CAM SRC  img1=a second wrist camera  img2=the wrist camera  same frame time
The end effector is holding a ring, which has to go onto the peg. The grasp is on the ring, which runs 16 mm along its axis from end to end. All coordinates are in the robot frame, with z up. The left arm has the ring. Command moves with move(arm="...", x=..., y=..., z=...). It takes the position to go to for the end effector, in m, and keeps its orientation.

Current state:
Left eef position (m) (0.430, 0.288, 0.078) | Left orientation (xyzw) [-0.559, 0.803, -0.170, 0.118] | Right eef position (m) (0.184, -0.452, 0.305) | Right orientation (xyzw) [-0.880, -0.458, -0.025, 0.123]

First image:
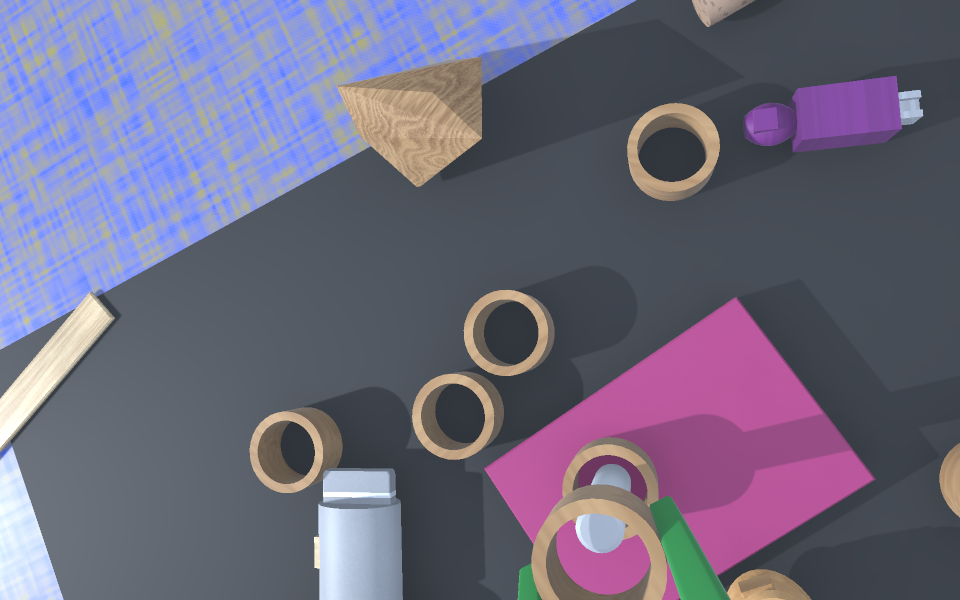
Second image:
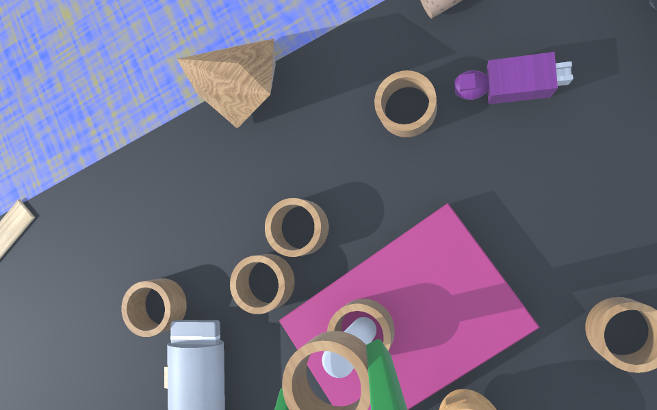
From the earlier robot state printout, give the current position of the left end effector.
(0.430, 0.288, 0.078)
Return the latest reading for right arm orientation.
[-0.880, -0.458, -0.025, 0.123]
